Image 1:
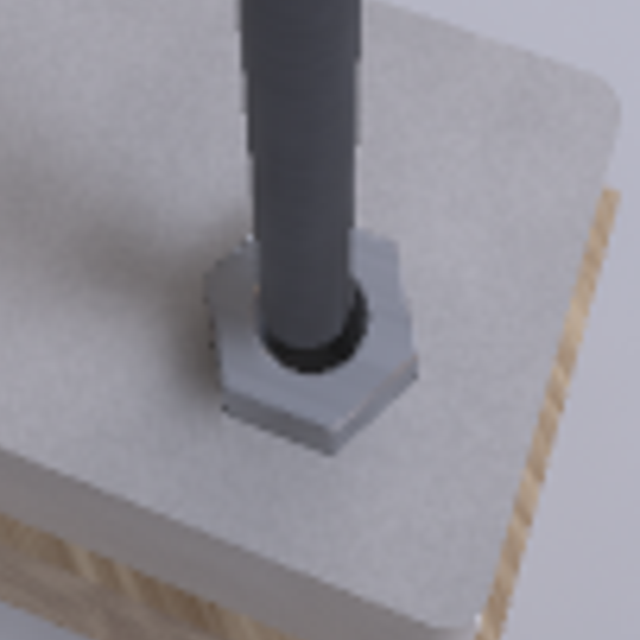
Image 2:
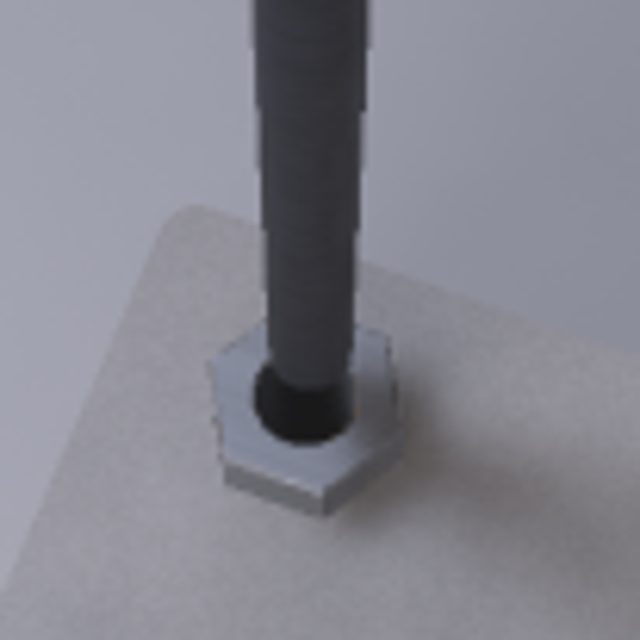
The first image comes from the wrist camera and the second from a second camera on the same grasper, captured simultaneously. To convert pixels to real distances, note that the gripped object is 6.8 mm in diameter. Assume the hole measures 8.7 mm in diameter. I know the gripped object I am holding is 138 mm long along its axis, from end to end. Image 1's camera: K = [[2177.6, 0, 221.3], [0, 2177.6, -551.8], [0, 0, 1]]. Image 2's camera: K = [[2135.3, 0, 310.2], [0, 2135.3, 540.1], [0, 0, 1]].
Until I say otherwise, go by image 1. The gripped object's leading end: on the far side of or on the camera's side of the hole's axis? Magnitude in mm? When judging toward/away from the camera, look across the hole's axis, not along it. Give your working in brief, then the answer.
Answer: Image 1: tip at x=305, y=300, hole at x=310, y=314
Image 2: tip at x=310, y=350, hole at x=306, y=395
Let g be the gap along the axis, d the offset away from image 1's camera, and s the offset to the right in image 1
s ≈ -0.4 mm
In image 1 it looks 0.9 mm out along the axis: 0.27 g + 0.96 d = 0.9
In image 2 it looks 3.7 mm out along the axis: 0.35 g - 0.94 d + 0.01 s = 3.7
Solving: g = 7.5 mm, d = -1.2 mm
Answer: Camera's side, 1.2 mm

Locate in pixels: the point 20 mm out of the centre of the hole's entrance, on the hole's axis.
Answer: x=309, y=233

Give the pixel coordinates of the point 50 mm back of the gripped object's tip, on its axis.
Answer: x=300, y=44

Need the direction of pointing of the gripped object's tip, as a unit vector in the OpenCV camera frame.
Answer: [0.04, 0.60, 0.80]

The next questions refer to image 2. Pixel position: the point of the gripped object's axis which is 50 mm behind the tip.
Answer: x=310, y=34

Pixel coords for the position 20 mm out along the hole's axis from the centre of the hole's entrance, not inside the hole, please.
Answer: x=305, y=302

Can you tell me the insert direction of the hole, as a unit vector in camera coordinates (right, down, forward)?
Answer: [0.00, 0.29, 0.96]

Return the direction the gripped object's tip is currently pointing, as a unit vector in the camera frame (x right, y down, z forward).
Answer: [0.00, 0.29, 0.96]

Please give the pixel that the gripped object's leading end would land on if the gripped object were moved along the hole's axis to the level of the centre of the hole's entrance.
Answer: x=310, y=383

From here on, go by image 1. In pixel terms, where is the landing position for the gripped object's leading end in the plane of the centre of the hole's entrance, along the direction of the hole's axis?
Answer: x=305, y=328

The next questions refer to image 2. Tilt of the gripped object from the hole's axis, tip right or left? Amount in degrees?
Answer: 0°

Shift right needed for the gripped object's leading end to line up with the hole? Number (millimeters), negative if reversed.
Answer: -0.4
